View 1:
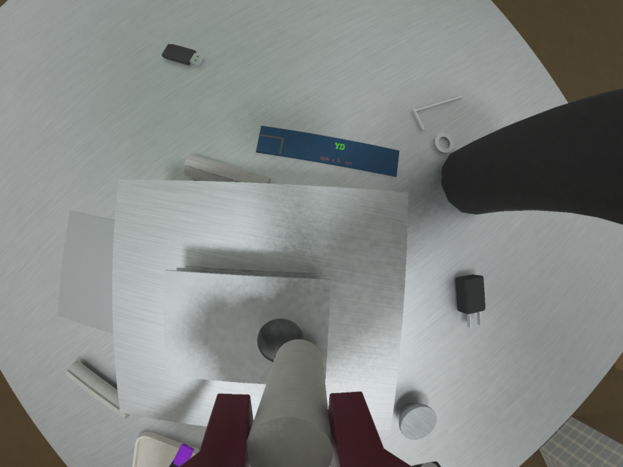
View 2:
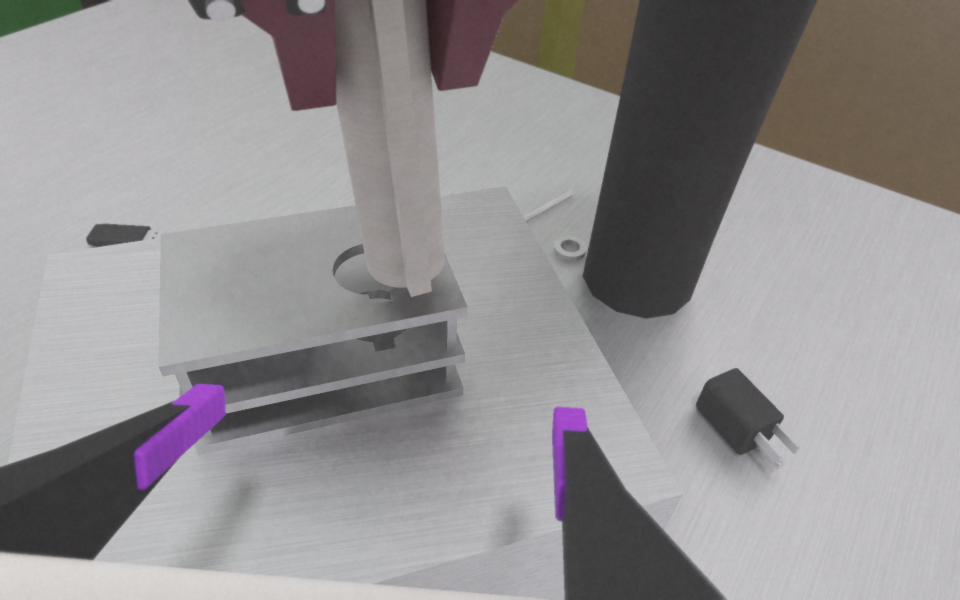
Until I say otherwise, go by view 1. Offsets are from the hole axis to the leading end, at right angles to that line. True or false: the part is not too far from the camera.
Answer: False

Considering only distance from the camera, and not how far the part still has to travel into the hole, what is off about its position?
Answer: It is too far from the camera

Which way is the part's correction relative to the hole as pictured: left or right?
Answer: Left

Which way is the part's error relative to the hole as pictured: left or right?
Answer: Right

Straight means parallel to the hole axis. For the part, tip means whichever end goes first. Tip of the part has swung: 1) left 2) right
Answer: 2

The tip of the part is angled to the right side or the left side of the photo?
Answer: It is angled to the right side.

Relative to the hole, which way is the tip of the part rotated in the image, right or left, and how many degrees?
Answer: Right, 3.9 degrees

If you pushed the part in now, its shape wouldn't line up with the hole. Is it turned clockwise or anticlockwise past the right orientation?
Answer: It's turned anticlockwise past it.

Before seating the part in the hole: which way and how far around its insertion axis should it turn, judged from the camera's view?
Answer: clockwise 3.0°
